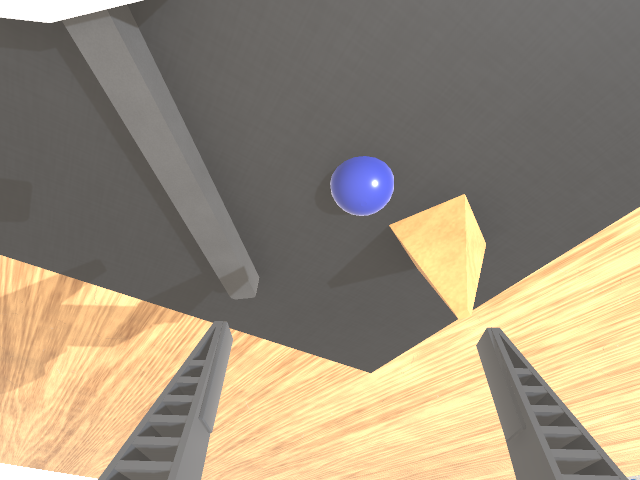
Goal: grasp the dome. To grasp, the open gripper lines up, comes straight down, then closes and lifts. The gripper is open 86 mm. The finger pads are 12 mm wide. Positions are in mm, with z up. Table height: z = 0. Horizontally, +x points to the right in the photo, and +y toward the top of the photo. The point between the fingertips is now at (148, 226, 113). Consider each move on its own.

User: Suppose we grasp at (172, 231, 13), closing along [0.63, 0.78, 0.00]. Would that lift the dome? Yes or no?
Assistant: No

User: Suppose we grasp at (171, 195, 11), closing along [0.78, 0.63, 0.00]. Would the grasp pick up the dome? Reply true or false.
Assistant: false
